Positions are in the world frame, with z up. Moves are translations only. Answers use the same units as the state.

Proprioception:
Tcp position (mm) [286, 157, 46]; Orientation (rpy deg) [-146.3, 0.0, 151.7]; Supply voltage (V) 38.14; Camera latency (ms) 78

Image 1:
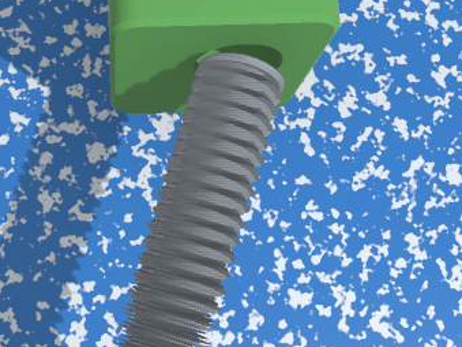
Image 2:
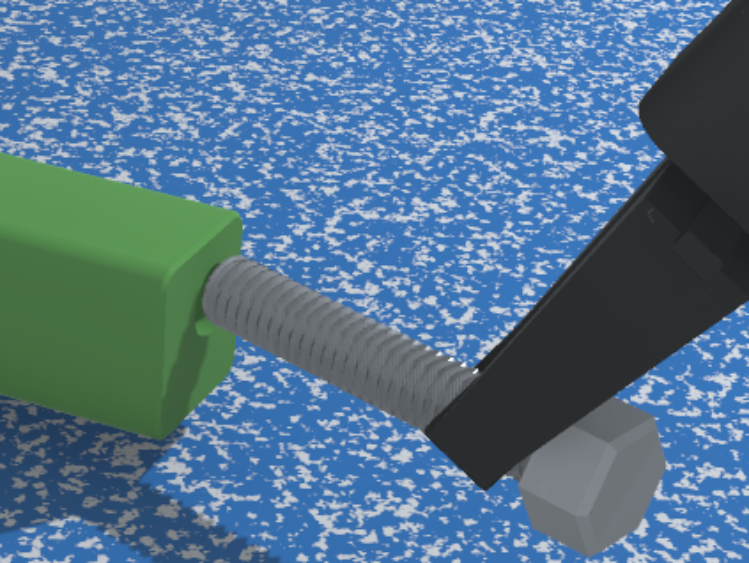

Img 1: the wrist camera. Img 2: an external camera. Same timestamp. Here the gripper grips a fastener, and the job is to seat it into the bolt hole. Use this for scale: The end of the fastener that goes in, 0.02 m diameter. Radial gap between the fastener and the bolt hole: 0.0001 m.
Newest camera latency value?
78 ms
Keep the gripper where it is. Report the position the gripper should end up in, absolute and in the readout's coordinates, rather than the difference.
[286, 157, 46]
